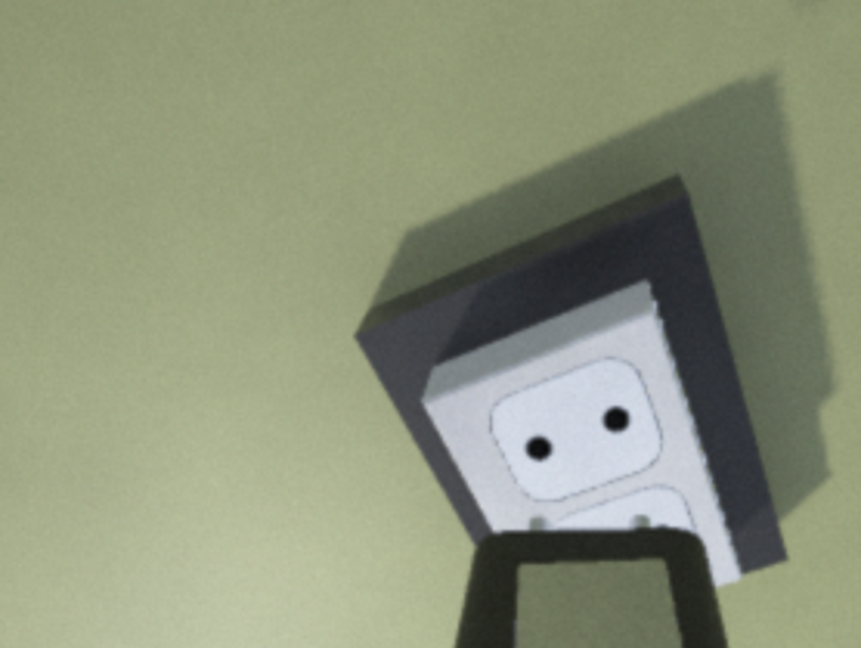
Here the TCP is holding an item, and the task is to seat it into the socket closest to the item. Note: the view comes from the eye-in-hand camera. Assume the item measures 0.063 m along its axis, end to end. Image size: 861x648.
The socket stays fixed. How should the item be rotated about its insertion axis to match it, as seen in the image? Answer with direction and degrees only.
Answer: counterclockwise 20.1 degrees
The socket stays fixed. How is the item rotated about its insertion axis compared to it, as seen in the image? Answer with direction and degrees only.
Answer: clockwise 20.1 degrees
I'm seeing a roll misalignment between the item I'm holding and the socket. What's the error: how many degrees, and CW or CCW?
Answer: 20.1° CW
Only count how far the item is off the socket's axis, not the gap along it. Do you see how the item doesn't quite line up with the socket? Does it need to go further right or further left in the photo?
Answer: It needs to go further left.
